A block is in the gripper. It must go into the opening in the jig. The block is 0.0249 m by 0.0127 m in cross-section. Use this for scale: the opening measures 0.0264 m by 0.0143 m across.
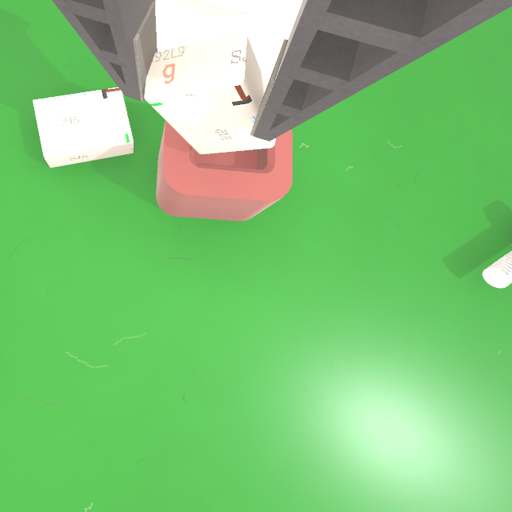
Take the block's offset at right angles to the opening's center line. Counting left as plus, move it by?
-2 mm
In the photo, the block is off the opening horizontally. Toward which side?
The left side
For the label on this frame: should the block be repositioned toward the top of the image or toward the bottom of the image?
Top
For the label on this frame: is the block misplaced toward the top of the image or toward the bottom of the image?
Bottom
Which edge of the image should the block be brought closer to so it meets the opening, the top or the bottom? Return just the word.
top
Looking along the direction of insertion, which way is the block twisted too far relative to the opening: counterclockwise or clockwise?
clockwise
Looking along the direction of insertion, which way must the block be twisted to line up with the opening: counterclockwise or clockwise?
counterclockwise
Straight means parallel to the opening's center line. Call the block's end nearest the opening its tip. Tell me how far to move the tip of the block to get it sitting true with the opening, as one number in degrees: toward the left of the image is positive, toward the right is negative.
32°
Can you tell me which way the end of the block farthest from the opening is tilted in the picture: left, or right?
Left
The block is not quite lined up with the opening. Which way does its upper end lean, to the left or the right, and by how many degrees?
To the left, 32°
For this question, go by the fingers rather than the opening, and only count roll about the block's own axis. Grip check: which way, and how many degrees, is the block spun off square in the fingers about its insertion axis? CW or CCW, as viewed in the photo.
CCW 16°
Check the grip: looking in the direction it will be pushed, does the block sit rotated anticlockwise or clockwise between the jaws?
It sits rotated anticlockwise between the jaws.
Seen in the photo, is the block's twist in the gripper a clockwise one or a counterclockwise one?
It's a counterclockwise twist.
